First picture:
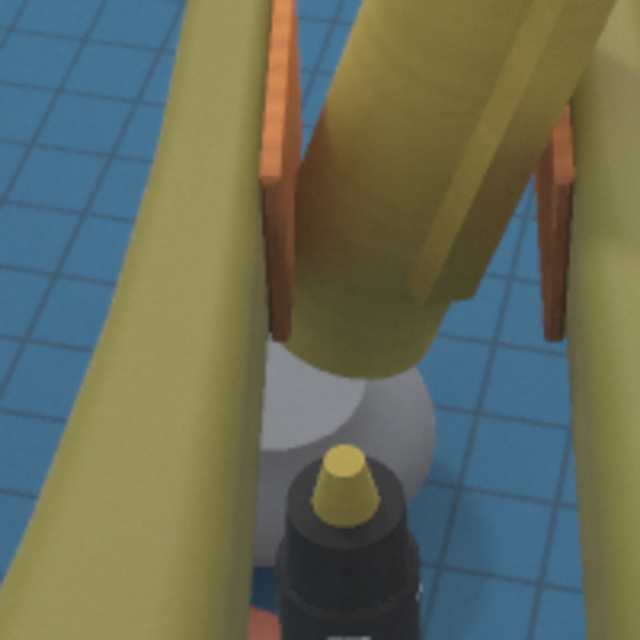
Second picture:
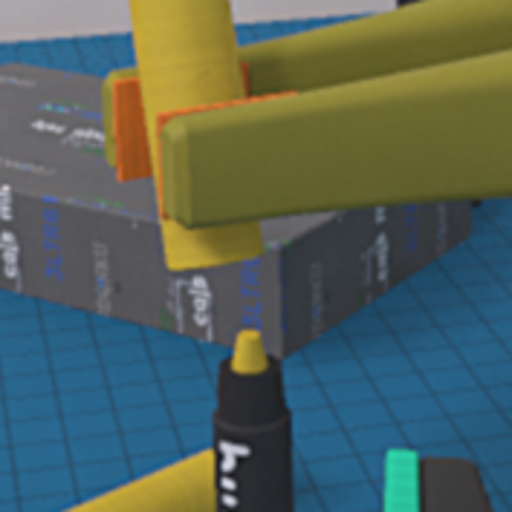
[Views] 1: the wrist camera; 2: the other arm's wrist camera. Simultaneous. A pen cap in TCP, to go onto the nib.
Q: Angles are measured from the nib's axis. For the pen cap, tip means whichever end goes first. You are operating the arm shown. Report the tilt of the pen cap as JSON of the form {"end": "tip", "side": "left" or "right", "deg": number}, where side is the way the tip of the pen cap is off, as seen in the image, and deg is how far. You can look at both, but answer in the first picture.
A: {"end": "tip", "side": "left", "deg": 18}
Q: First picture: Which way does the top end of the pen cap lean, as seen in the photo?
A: Right
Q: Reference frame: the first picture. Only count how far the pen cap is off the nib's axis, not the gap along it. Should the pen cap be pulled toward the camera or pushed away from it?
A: pulled
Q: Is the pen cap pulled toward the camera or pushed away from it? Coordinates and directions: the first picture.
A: pushed
